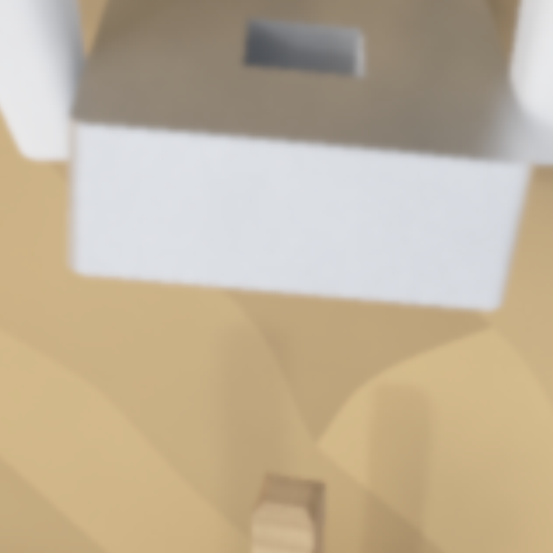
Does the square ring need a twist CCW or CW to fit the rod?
It needs a 12° twist CW.

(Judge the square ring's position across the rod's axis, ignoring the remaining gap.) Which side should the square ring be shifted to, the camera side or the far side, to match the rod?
The camera side, 2 mm.

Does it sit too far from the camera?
Yes.

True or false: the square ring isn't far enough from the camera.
False

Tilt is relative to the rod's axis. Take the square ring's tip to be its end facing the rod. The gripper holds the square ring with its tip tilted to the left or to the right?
The tip is tilted to the left.

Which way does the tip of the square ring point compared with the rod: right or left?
Left

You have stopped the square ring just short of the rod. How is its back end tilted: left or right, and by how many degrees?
Right, 5°
